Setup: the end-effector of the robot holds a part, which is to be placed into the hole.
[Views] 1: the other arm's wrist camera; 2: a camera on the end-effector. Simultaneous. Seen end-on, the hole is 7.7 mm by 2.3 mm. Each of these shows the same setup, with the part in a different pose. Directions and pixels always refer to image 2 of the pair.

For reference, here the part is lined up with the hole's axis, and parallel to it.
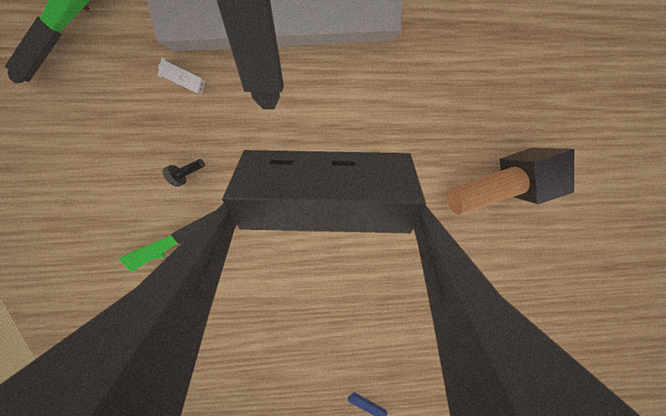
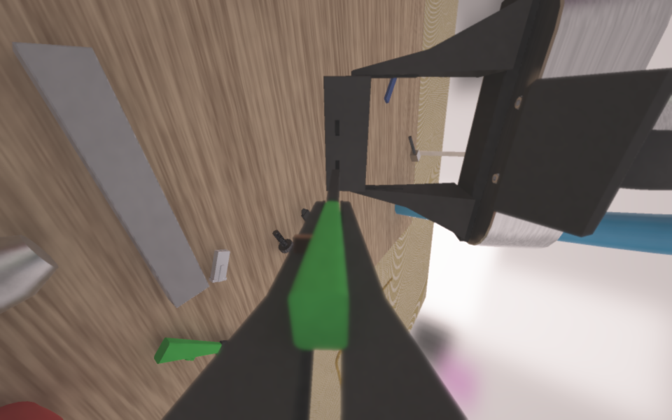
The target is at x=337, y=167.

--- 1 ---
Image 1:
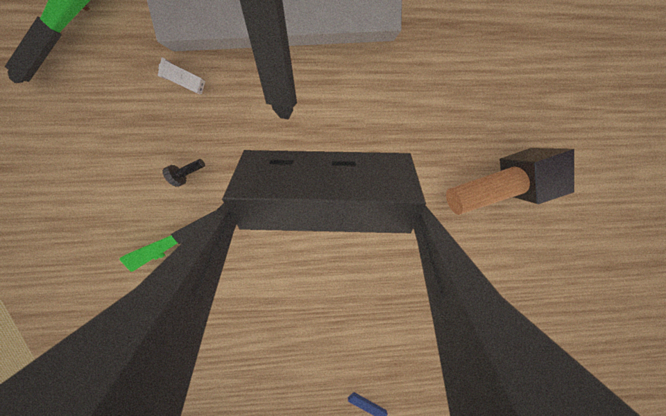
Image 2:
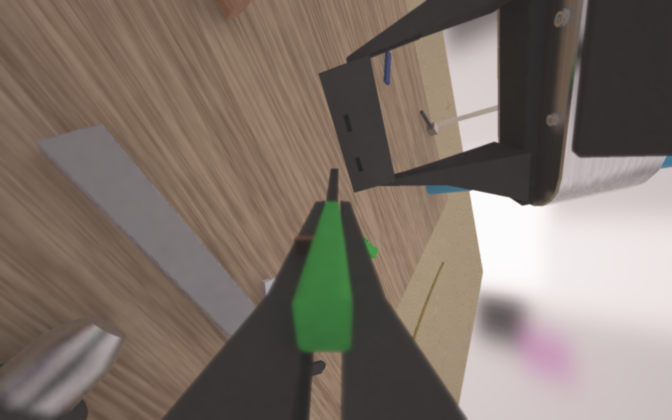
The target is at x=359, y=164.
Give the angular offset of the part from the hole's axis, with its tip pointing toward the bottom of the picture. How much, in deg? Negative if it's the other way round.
-1

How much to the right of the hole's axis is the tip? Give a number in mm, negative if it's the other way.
-12.1

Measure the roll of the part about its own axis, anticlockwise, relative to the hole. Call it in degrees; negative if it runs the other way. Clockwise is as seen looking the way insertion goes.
-17

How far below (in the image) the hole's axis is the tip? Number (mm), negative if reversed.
3.2
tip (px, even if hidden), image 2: x=334, y=175

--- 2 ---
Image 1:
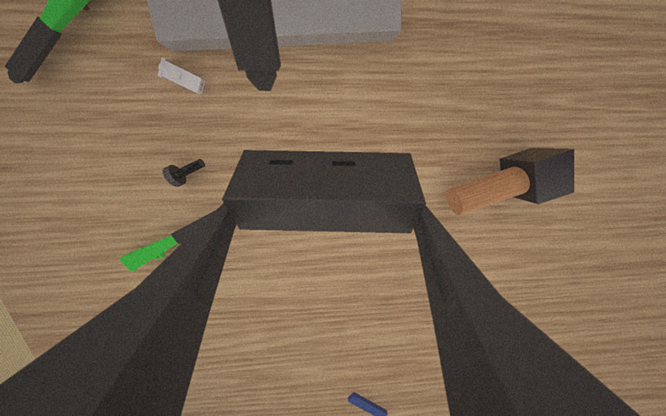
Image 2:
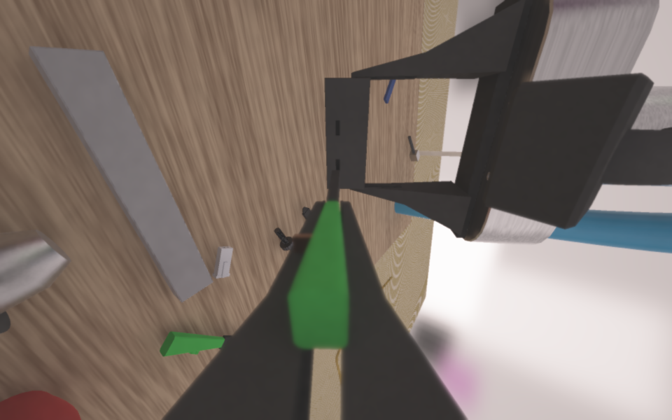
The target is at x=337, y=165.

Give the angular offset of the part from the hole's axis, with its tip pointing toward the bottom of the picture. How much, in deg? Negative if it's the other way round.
0

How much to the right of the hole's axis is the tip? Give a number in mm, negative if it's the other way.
-0.1

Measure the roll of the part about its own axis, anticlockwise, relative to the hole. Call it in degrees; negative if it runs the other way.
0

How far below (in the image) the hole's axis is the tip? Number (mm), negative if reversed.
0.0
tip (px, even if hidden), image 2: x=336, y=176
